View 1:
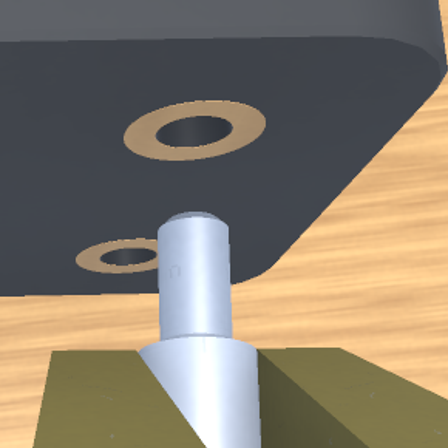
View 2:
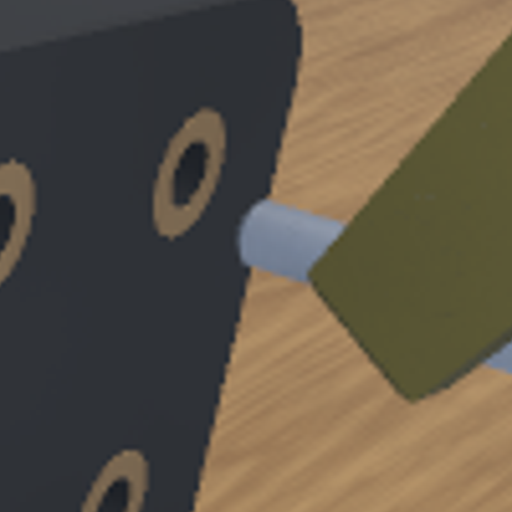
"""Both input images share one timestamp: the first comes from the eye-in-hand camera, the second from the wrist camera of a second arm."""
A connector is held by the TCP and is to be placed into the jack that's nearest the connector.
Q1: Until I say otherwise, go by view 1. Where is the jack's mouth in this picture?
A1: (193, 131)

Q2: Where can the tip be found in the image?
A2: (192, 221)

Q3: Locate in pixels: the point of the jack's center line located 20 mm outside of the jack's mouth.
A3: (214, 381)

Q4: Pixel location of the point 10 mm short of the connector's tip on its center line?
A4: (196, 341)

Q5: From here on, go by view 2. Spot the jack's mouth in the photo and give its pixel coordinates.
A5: (189, 174)

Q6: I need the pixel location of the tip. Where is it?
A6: (249, 229)

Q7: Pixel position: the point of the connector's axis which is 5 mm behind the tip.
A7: (303, 246)

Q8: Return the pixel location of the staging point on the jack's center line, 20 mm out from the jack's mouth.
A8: (409, 249)

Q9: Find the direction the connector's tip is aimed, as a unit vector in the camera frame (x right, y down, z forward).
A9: [-0.72, -0.32, 0.62]

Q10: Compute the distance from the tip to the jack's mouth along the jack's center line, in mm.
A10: 6

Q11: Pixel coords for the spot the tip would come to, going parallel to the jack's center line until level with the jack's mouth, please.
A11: (181, 206)

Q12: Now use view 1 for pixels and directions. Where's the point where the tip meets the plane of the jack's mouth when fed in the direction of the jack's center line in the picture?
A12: (186, 146)

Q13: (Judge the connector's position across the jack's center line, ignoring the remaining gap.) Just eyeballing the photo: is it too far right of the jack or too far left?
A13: It's too far left.

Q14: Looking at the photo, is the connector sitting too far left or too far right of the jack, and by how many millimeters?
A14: Too far left, 1 mm

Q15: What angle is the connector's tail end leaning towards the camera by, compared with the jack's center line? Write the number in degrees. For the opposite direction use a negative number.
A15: 3

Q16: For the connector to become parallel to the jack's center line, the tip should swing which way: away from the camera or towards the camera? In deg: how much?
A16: 3° towards

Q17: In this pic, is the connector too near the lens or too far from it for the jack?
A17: Too far

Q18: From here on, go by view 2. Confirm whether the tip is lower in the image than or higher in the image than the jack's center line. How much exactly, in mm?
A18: 3 mm lower

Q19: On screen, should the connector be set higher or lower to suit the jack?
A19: higher
